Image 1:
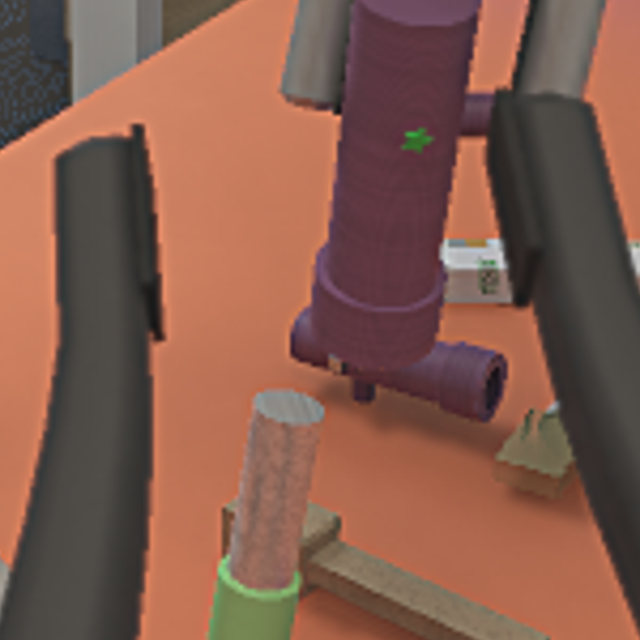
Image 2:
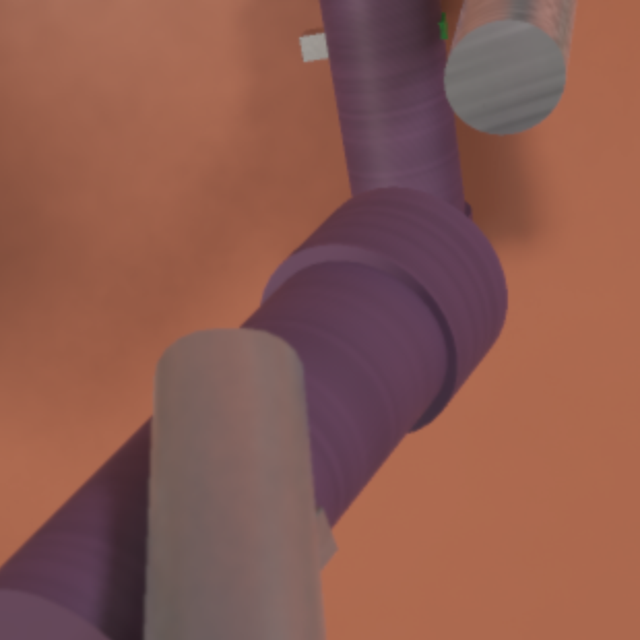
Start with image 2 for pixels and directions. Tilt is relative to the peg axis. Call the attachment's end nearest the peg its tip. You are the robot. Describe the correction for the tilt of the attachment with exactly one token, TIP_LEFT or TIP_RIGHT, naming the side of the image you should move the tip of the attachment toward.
TIP_LEFT
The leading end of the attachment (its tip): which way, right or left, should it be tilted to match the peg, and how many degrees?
Left, 17°
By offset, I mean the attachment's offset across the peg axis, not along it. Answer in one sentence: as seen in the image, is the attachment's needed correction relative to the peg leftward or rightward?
Its needed correction is rightward.
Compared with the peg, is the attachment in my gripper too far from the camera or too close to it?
It's too far from the camera.
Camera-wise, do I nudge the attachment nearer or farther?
nearer
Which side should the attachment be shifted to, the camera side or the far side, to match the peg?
The camera side, 11.8 mm.
